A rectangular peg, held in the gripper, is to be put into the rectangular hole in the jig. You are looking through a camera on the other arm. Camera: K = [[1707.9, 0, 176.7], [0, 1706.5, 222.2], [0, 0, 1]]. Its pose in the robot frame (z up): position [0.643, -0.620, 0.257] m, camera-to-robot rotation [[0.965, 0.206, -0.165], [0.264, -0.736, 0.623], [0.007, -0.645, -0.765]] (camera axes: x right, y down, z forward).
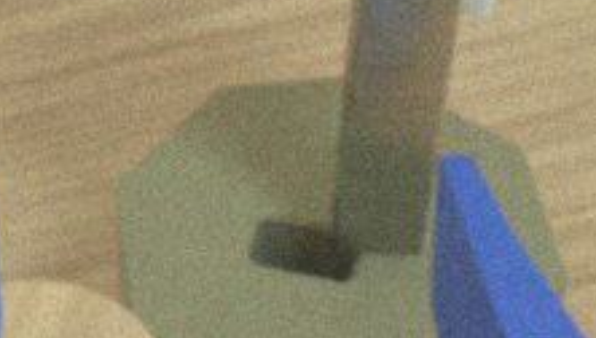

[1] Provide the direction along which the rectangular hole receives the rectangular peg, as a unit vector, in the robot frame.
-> [0.00, 0.00, -1.00]
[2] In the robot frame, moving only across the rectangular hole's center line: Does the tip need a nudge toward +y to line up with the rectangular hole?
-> no
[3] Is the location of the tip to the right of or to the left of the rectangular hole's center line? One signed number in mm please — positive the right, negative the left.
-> 11
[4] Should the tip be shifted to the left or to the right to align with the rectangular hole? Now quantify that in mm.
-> 11 mm left
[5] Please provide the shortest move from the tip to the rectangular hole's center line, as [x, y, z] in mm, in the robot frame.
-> [-11.0, -5.0, 0.0]
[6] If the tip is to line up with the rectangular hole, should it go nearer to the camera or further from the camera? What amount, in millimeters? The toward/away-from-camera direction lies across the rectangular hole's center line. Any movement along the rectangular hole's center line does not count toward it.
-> 4 mm nearer
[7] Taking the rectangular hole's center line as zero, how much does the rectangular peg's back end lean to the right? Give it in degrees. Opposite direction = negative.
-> -1
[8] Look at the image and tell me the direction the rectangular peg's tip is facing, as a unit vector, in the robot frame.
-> [0.02, 0.00, -1.00]
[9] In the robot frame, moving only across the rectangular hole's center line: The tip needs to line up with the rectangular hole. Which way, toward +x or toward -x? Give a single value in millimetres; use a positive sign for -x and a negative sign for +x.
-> 11
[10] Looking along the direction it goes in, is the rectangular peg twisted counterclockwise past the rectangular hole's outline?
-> Yes.
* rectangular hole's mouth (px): [304, 246]
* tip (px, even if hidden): [375, 237]
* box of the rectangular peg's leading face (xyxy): [335, 221, 417, 253]
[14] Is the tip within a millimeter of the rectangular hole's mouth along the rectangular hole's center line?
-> yes
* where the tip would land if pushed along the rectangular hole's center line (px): [375, 238]
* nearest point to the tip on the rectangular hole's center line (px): [305, 245]
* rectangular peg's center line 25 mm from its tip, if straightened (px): [391, 134]
